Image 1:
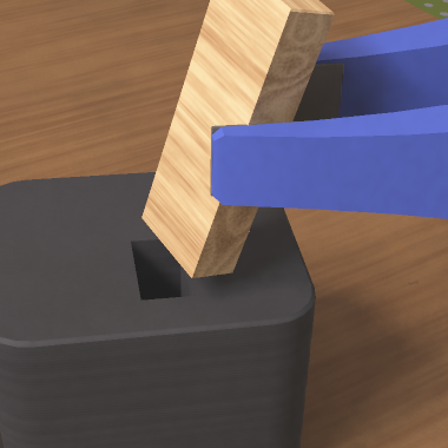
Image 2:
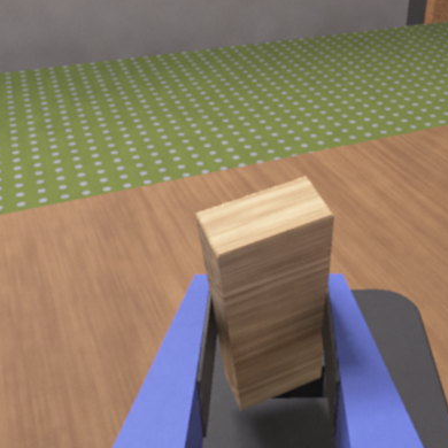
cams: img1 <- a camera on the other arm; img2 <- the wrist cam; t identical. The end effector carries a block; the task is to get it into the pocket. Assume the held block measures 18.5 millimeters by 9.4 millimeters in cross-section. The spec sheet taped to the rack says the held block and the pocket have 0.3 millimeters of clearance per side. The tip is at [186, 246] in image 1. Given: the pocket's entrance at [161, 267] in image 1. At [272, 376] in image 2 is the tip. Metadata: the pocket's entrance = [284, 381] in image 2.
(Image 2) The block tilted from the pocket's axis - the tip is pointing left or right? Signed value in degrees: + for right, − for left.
1

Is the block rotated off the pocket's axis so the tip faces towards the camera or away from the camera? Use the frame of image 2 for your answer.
away

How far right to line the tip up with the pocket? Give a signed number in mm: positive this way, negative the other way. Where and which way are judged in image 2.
2.6

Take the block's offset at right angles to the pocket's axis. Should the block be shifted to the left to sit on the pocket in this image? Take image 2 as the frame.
No

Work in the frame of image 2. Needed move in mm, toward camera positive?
-4.5 mm

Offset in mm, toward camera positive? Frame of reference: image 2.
4.5 mm

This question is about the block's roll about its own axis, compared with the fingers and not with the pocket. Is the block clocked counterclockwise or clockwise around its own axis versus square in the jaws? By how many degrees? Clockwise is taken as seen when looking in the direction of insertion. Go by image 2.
24° counterclockwise

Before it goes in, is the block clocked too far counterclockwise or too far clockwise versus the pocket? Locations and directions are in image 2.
counterclockwise

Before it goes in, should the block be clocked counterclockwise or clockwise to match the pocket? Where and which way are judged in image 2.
clockwise
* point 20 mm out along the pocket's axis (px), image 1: [159, 178]
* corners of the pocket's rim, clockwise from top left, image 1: [130, 241], [180, 237], [194, 295], [141, 300]
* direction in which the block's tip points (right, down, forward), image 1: [-0.34, 0.73, 0.59]
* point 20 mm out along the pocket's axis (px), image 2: [284, 315]
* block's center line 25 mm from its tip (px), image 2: [269, 313]
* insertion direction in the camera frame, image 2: [0.00, 0.81, 0.59]
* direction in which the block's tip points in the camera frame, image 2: [0.02, 0.61, 0.79]
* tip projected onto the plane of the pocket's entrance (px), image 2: [272, 396]
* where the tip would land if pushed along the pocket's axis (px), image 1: [186, 274]
